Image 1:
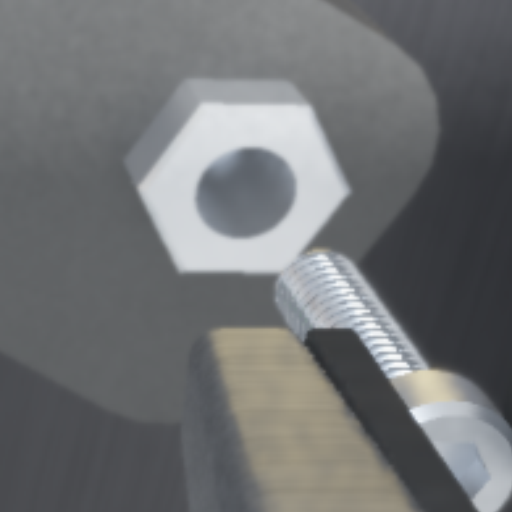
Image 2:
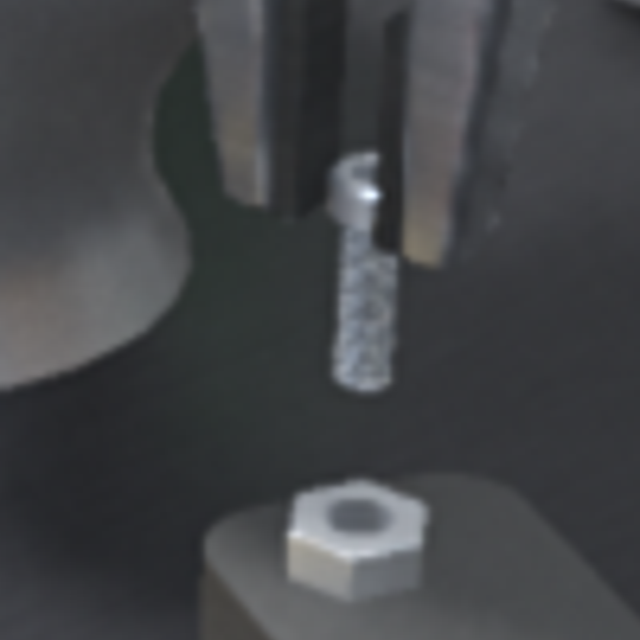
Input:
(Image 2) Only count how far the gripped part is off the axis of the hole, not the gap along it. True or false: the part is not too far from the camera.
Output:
True
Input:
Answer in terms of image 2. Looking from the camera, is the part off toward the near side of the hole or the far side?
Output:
Near side
